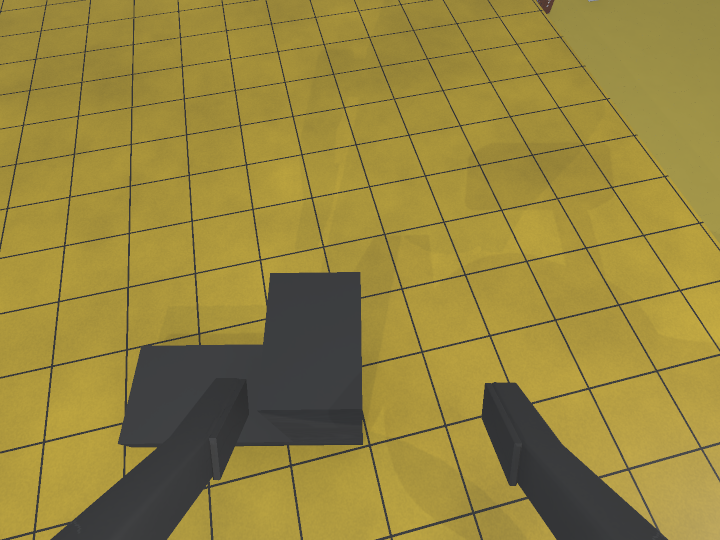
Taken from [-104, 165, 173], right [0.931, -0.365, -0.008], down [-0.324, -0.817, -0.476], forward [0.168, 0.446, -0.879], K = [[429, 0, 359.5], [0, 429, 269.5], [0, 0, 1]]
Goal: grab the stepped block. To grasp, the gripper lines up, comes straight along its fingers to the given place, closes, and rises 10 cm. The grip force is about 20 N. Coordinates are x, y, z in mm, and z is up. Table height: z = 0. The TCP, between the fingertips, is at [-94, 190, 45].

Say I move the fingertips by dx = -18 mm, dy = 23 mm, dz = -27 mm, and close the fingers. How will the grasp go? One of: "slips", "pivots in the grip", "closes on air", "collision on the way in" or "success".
success

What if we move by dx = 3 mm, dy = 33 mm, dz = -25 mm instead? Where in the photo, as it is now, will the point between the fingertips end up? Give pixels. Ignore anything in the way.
[338, 326]

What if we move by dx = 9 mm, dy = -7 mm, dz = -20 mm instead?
[398, 418]
